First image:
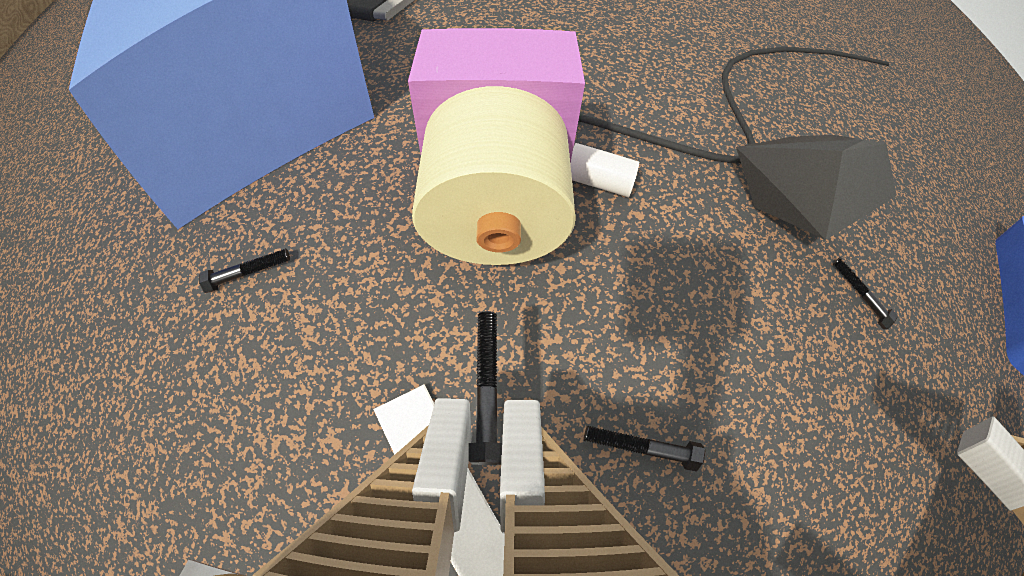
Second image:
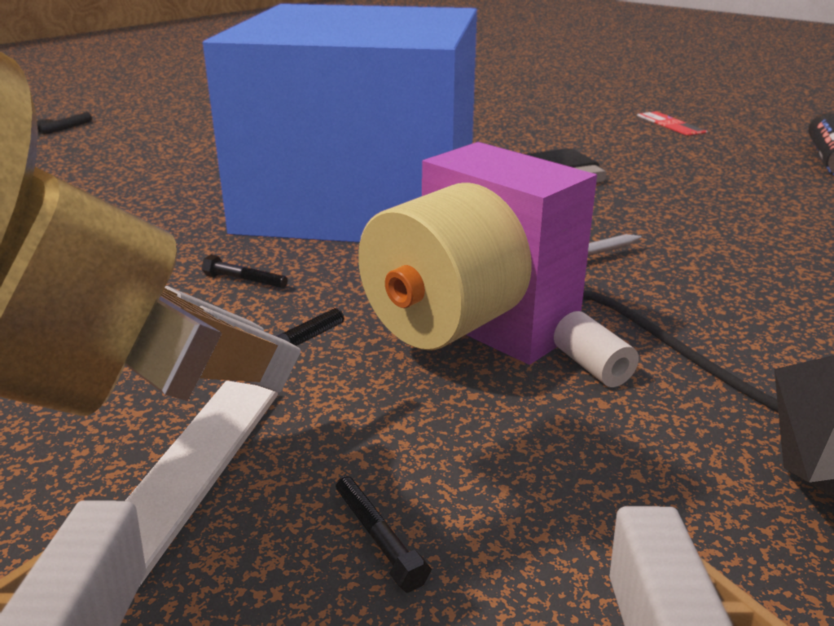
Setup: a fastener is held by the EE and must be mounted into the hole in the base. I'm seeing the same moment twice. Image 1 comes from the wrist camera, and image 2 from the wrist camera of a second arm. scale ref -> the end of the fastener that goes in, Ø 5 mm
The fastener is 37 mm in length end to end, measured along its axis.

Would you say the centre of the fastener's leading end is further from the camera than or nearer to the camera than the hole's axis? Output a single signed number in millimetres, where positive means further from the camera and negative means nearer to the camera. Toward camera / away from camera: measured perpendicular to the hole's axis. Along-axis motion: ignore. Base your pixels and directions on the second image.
3
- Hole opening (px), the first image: [498, 241]
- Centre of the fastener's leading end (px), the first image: [487, 314]
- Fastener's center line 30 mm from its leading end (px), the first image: [486, 433]
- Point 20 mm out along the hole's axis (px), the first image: [497, 308]
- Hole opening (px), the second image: [397, 289]
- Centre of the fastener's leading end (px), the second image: [339, 315]
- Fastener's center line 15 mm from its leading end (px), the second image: [297, 335]
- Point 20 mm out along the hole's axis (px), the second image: [347, 313]
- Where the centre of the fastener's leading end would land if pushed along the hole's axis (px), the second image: [392, 290]
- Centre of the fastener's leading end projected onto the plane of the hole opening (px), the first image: [489, 243]
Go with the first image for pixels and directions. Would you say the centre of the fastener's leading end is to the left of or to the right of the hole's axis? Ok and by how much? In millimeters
Left, 2 mm
